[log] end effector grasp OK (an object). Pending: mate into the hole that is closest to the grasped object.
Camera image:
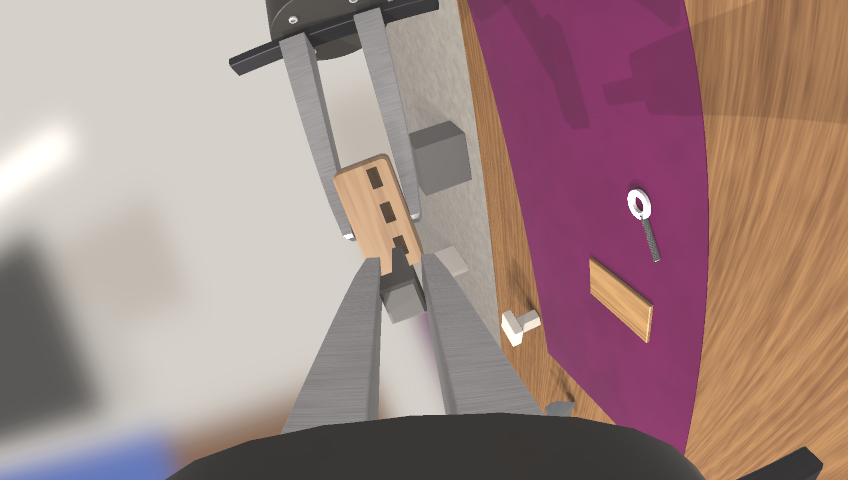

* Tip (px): (400, 255)
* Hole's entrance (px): (400, 245)
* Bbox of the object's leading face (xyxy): [391, 244, 408, 266]
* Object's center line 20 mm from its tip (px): (401, 272)
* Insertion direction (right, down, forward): [-0.07, -0.27, 0.96]
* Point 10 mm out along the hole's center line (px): (401, 252)
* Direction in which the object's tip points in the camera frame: [-0.07, -0.27, 0.96]
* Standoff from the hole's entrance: 20 mm
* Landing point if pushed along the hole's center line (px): (399, 242)
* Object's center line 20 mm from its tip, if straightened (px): (401, 272)

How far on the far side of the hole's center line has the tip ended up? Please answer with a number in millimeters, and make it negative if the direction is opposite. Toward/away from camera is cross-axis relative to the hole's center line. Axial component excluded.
-2

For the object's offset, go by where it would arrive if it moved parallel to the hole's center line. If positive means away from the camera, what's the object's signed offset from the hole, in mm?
-2 mm

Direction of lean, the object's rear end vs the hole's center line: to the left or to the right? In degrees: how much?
0 deg

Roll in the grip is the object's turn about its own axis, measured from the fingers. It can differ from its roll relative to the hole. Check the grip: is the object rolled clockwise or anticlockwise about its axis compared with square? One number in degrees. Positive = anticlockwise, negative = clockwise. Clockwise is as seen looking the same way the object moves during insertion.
17
